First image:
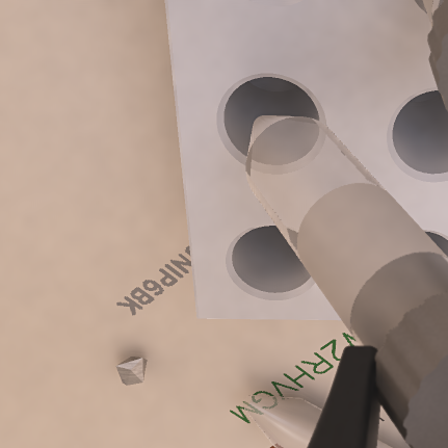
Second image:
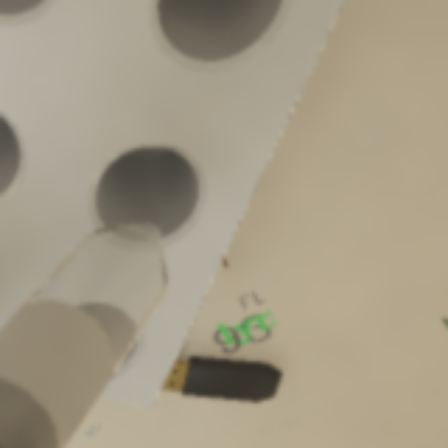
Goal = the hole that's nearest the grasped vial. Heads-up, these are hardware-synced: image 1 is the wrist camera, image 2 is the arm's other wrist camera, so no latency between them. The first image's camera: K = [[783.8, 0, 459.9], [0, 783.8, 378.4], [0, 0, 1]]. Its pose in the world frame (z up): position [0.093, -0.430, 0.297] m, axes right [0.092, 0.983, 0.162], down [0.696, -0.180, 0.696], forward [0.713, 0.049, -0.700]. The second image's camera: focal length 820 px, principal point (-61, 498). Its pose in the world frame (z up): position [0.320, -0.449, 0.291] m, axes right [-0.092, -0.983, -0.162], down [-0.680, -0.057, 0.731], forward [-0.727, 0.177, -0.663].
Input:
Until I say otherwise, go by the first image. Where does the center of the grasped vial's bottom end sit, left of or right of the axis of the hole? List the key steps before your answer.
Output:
Leading end at (264, 126), hole at (272, 126)
Gap along the axis ≈ 10.0 mm
Pushed straight in, it lands at (264, 110)
Its miss has a component of 8.3 px left
Scale that way ≈ 3.43 px/mm
Offset = 8.3 / 3.43 = 2.4 mm
=> left
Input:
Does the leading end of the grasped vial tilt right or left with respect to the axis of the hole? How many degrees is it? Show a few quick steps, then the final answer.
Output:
Leading end at (264, 126)
50 mm back along its center line: (331, 211)
If it were straight, that would be at (261, 222)
The difference has a component of 70.4 px right
At about 4.11 px/mm, that's 70.4 / 4.11 = 17.1 mm
Its rear end leans asin(17.1 / 50) = 20° that way, so its leading end points left
=> left, 20°
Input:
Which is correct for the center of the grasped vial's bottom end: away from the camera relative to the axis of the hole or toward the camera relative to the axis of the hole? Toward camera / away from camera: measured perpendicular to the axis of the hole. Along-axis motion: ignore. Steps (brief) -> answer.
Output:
The first image: leading end at (264, 126), hole at (272, 126)
The second image: leading end at (148, 234), hole at (146, 199)
Let g be the gap along the axis, d the offset away from the first image's camera, and s the offset to the right in the first image
s ≈ -2.4 mm
In the first image it looks 0.3 mm out along the axis: 0.45 g + 0.89 d + 0.01 s = 0.3
In the second image it looks 9.2 mm out along the axis: 0.46 g - 0.82 d - 0.33 s = 9.2
Solving: g = 10.0 mm, d = -4.7 mm
=> toward
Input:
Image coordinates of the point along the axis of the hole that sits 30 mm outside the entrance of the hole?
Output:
(271, 176)
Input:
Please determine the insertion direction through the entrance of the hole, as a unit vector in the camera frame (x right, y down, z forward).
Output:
[-0.16, -0.70, 0.70]
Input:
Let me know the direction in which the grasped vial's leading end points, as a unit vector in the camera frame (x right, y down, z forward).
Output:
[-0.49, -0.62, 0.61]
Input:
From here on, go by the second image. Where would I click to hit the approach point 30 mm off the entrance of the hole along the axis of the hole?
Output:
(147, 257)
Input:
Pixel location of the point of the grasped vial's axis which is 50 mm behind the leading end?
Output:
(77, 327)
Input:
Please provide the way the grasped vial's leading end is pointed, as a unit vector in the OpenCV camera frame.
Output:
[0.49, -0.64, 0.59]
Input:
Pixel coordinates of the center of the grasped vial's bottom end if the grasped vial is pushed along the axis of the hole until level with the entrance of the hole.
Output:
(148, 216)
